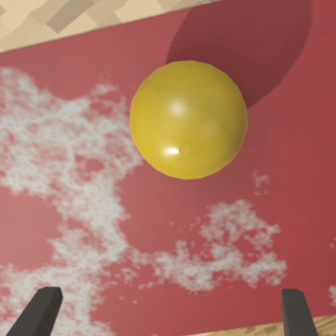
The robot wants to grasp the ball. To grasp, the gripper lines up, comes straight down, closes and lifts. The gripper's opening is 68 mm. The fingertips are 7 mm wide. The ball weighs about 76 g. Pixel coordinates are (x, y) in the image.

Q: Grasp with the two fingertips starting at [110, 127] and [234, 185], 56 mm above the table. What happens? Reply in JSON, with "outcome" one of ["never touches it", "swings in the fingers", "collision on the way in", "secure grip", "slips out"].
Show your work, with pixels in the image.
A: Way in: clear.
The fingers overlap it by 5 mm from their tips.
They meet a corner or a slope.
That's too steep for friction to hold.
Answer: {"outcome": "slips out"}
